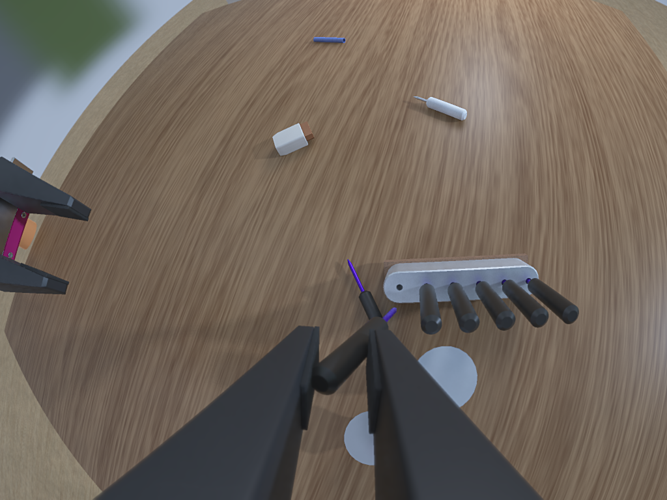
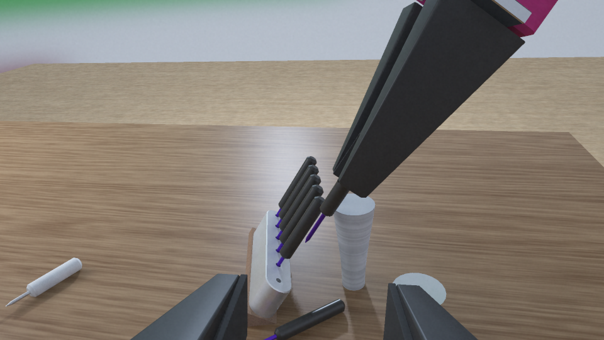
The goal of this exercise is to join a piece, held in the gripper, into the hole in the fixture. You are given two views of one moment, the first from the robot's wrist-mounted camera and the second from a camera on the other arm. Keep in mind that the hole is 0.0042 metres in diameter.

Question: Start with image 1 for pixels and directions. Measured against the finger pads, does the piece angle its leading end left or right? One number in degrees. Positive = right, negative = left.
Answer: 23

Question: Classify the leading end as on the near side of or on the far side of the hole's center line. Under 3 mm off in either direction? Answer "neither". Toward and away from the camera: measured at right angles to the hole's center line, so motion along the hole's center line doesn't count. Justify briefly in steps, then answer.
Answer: Image 1: leading end at [396, 308], hole at [399, 287]
Image 2: leading end at [305, 242], hole at [278, 280]
Let g be the gap along the axis, d the offset away from image 1's camera, and s the offset to the right in image 1
s ≈ 0.0 mm
In image 1 it looks 11.0 mm out along the axis: 0.28 g + 0.96 d = 11.0
In image 2 it looks 30.3 mm out along the axis: 0.82 g + 0.12 d + 0.55 s = 30.3
Solving: g = 36.8 mm, d = 0.7 mm
Answer: neither

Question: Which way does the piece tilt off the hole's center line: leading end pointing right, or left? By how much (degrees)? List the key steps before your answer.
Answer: Leading end at [396, 308]
50 mm back along its center line: [362, 342]
If it were straight, that would be at [387, 353]
The difference has a component of 26.8 px left
At about 2.67 px/mm, that's 26.8 / 2.67 = 10.0 mm
Its back end leans asin(10.0 / 50) = 12° that way, so its leading end points right
Answer: Right, 12°

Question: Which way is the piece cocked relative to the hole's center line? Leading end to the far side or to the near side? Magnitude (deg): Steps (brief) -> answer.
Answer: Leading end at [396, 308]
50 mm back along its center line: [362, 342]
If it were straight, that would be at [387, 353]
The difference has a component of 5.2 px to the near side
At about 2.33 px/mm, that's 5.2 / 2.33 = 2.2 mm
Its back end leans asin(2.2 / 50) = 3° that way, so its leading end points to the far side
Answer: Far side, 3°
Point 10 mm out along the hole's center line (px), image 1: [398, 292]
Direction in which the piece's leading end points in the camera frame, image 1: [0.43, -0.09, 0.90]
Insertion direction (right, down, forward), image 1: [0.25, -0.16, 0.95]
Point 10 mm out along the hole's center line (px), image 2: [285, 270]
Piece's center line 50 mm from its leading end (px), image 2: [340, 190]
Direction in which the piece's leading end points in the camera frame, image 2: [-0.42, 0.73, 0.53]
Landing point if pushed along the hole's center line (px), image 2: [279, 280]
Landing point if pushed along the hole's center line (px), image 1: [399, 288]
